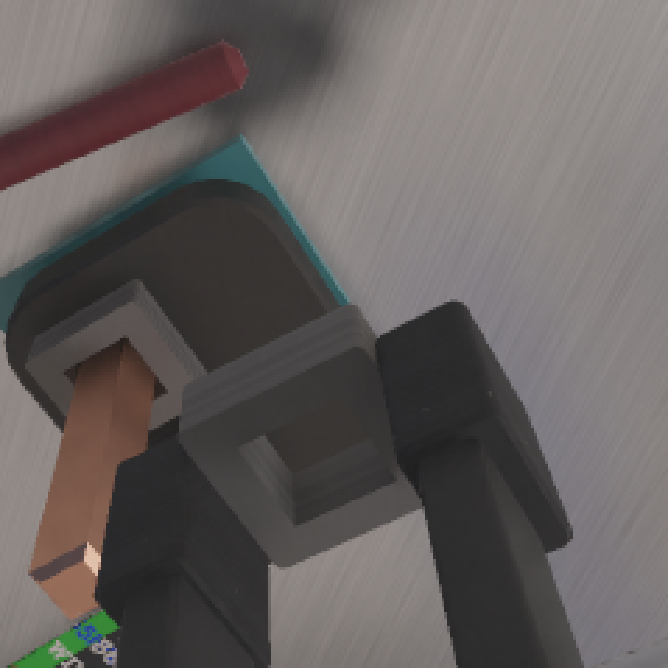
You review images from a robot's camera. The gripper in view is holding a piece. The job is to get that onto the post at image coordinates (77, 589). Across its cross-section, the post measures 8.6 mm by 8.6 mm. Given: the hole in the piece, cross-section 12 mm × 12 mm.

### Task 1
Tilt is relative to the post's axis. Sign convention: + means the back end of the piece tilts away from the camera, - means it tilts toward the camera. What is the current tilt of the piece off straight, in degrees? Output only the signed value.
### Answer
+3.7
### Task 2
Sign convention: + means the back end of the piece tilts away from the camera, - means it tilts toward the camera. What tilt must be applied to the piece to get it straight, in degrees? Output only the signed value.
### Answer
-3.7
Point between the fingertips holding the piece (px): (318, 441)
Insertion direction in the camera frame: [-0.03, -0.42, 0.91]
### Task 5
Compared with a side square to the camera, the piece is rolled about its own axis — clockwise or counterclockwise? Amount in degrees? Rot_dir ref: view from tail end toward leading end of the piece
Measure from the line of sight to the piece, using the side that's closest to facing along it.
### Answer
Counterclockwise, 25.2°
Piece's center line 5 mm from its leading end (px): (315, 443)
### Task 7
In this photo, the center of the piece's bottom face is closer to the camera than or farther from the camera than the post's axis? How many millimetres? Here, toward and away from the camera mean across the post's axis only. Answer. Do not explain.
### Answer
Closer, 26.1 mm
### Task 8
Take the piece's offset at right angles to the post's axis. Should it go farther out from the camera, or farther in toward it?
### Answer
Farther out from the camera, 26.1 mm.
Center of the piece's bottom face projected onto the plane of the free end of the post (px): (312, 409)
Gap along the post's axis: 1.1 mm
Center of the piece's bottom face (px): (313, 414)
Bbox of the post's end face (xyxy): [40, 560, 113, 616]
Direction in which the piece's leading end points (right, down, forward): [-0.01, -0.47, 0.88]
